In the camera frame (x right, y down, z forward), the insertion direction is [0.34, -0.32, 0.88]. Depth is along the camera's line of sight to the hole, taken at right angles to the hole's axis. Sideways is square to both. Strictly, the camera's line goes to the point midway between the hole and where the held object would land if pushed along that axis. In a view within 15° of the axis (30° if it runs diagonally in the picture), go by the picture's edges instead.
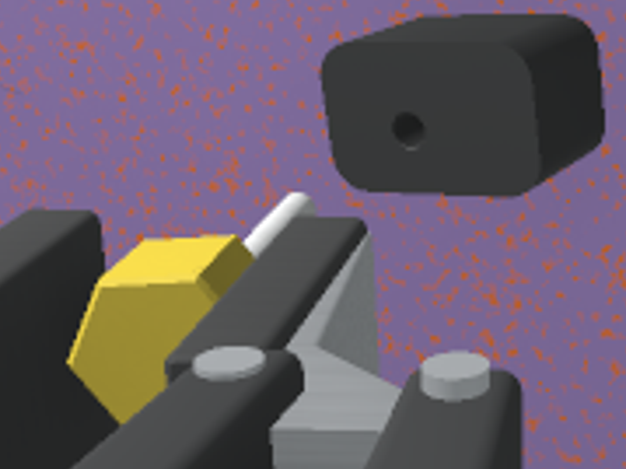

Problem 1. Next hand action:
Swing the held component's back end 8° up in the image and 17° away from the camera, pivoting on its tip. Shift the held component 0.3 cm up in the image and 0.1 cm towards the camera. Then slide it straight in.
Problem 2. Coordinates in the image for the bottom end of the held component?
(298, 209)
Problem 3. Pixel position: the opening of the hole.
(408, 130)
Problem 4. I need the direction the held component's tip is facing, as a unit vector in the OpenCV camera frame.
[0.02, -0.33, 0.94]
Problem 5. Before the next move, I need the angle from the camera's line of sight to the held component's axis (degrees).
23
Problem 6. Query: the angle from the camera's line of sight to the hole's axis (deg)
34
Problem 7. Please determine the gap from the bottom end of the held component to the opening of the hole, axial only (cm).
2.5
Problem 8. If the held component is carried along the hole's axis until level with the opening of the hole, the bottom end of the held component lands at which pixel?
(410, 153)
